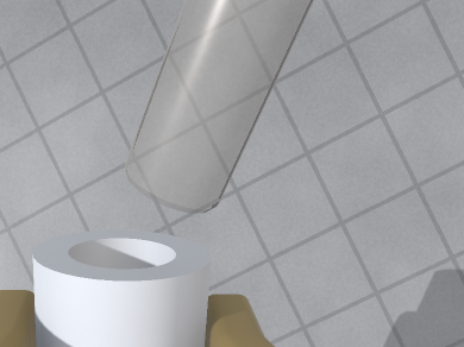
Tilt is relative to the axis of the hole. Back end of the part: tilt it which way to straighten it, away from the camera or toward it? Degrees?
Away from the camera, 12°

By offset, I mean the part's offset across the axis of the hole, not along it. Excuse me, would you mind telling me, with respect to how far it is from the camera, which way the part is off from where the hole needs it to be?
Too near the camera

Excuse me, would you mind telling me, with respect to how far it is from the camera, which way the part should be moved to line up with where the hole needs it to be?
Farther from the camera

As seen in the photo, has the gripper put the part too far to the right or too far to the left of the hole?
It has put it too far to the right.

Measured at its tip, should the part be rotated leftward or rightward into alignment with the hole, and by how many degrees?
Rightward, 19°

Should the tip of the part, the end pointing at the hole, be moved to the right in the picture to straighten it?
Yes

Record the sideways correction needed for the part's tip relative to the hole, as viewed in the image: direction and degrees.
Right, 19°
